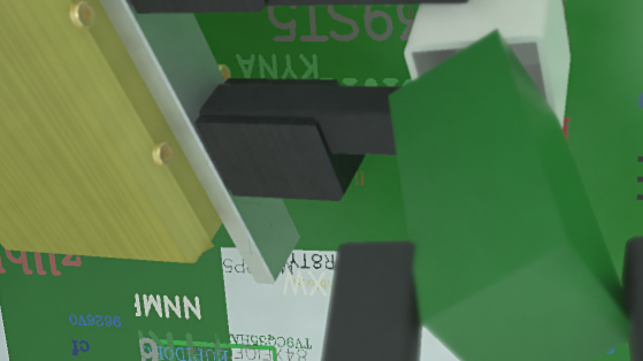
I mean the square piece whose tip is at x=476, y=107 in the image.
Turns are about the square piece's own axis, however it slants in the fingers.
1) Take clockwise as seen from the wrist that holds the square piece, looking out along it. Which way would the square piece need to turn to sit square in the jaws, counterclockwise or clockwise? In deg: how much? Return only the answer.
29° clockwise

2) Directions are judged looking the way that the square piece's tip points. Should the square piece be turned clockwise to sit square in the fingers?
Yes

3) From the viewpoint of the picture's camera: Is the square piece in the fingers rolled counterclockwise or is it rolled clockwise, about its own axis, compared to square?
Counterclockwise

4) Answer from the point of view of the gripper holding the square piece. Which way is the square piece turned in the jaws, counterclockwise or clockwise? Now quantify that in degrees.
29° counterclockwise
